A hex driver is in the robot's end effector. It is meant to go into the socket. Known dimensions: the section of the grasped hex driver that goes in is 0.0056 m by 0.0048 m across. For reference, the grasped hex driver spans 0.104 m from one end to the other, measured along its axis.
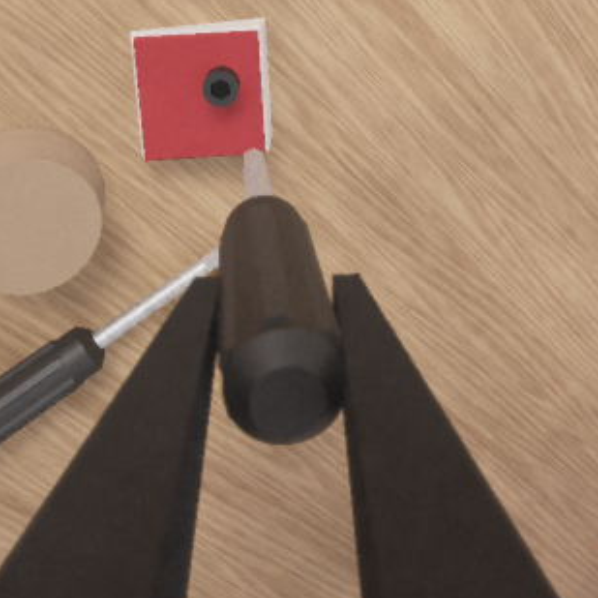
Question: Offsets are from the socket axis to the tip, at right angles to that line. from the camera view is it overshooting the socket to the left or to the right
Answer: to the right

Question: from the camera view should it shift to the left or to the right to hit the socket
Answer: to the left

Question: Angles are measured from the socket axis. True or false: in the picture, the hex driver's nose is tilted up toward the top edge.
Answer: False

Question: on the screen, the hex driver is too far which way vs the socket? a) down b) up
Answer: a

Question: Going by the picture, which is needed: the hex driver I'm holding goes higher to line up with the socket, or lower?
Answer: higher

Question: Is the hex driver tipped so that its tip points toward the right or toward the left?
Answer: Its tip points toward the left.
